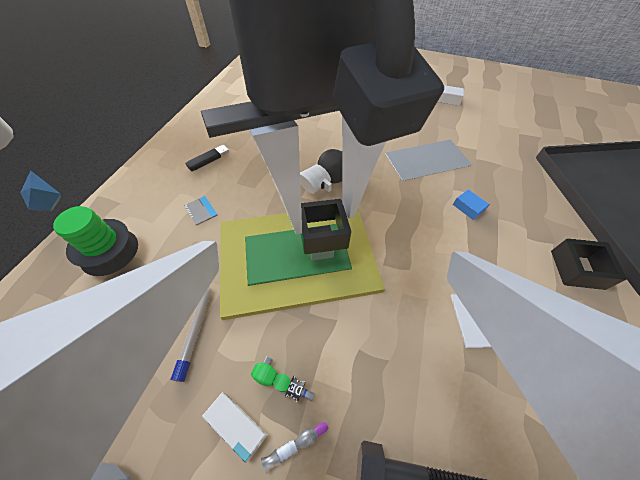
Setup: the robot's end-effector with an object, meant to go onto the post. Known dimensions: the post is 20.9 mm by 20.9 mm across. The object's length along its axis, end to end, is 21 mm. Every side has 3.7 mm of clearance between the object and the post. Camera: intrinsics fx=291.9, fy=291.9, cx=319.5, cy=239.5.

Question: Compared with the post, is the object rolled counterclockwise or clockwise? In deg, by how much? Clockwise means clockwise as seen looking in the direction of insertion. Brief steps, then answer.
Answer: Across its bottom, its midline runs from [300, 236] to [344, 231]
Matched to the post, that would run from [300, 236] to [344, 230]
So it's rolled about 0°
So: 0°

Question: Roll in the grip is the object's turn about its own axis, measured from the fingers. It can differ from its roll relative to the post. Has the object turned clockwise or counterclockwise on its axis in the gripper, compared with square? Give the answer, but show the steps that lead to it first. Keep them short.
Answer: Across its bottom, its midline runs from [300, 236] to [344, 231]
Square in the fingers, that would run from [302, 240] to [342, 227]
So it's rolled about 13° clockwise
So: Clockwise

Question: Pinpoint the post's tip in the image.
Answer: [320, 236]

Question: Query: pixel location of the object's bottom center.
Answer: [322, 233]

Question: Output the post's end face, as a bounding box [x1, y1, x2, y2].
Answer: [307, 224, 335, 247]

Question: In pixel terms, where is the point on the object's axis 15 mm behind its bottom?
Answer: [323, 222]

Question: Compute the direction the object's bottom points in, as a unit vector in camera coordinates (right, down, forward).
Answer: [-0.02, 0.60, 0.80]

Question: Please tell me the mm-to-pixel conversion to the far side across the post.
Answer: 0.9

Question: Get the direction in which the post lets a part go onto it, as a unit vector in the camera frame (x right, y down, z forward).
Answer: [-0.01, 0.55, 0.83]

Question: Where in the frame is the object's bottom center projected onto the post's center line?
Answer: [320, 235]

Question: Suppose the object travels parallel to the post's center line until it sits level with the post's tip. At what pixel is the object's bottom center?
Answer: [322, 234]
